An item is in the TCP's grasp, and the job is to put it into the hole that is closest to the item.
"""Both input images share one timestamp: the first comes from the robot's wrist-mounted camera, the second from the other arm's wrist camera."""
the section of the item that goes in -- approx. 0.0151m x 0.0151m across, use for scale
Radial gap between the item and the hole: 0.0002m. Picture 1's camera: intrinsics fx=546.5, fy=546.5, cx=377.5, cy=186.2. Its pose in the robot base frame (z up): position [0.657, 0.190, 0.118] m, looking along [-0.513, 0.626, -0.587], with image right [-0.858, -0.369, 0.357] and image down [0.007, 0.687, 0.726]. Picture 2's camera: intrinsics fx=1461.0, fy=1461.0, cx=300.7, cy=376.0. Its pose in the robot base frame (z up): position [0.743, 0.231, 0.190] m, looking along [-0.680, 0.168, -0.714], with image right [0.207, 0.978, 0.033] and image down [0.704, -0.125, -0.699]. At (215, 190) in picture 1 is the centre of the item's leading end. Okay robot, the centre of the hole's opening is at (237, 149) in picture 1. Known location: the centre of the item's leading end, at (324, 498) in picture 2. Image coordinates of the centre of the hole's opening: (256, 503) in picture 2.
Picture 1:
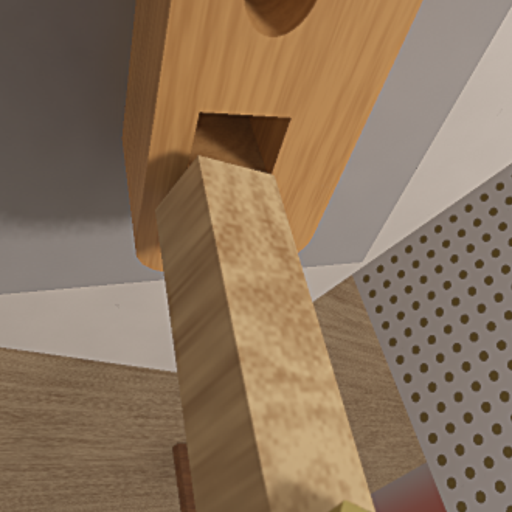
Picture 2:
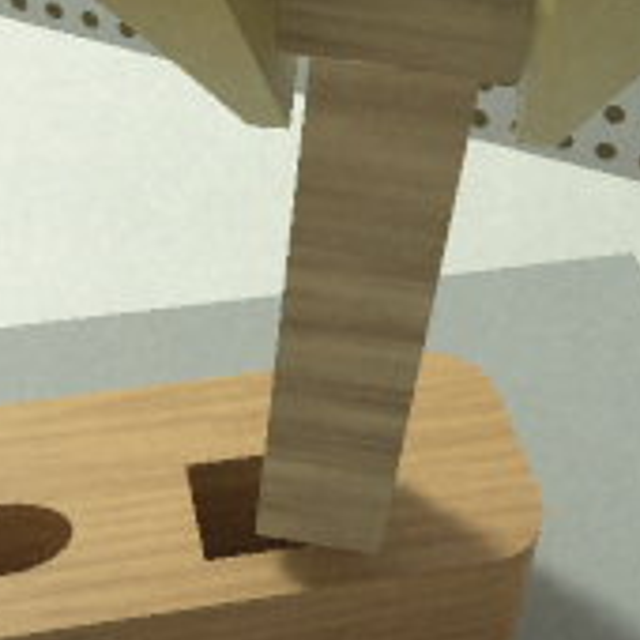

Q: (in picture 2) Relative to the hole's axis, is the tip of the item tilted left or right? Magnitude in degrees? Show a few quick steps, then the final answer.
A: Tip at (324, 498)
50 mm back along its center line: (377, 172)
If it were straight, that would be at (346, 174)
The difference has a component of 30.9 px right
At about 10.11 px/mm, that's 30.9 / 10.11 = 3.1 mm
Its back end leans asin(3.1 / 50) = 4° that way, so its tip points left
Answer: left, 4°
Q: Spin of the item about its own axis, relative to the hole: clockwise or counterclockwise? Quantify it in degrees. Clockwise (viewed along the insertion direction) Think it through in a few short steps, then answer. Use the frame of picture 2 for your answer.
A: Across its tip, its midline runs from (263, 489) to (384, 508)
Matched to the hole, that would run from (264, 504) to (382, 492)
So it's rolled about 19° clockwise
Answer: clockwise, 19°
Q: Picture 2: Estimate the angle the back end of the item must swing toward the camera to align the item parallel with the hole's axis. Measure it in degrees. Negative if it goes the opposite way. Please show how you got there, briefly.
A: If it were straight, the item would be seen about 40° from end-on
It's seen about 41° from end-on
Its back end leans 41 - 40 = 1° away from the camera, so its tip points toward the camera
Answer: 1
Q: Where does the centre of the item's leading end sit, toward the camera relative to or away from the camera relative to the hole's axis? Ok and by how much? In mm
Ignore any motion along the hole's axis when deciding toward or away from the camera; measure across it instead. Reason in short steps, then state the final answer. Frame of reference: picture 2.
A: Picture 2: tip at (324, 498), hole at (256, 503)
Picture 1: tip at (215, 190), hole at (237, 149)
Let g be the gap along the axis, d the offset away from picture 2's camera, and s the offset to the right in picture 2
s ≈ 8.4 mm
In picture 2 it looks 0.7 mm out along the axis: 0.64 g + 0.77 d - 0.03 s = 0.7
In picture 1 it looks -5.8 mm across the axis (right is positive): 0.8 d - 0.6 s = -5.8
Solving: g = 2.6 mm, d = -0.9 mm
Answer: toward, 0.9 mm
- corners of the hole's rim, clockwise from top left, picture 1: (199, 111), (291, 117), (269, 180), (184, 180)
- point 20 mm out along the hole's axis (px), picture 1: (264, 239)
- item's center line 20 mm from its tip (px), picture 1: (236, 288)
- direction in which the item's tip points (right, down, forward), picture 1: [-0.33, -0.77, 0.55]
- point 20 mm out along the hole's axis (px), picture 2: (257, 392)
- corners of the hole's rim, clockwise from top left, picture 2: (184, 465), (303, 448), (330, 542), (204, 561)
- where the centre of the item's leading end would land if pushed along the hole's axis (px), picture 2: (323, 511)
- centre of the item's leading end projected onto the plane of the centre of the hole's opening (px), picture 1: (213, 180)
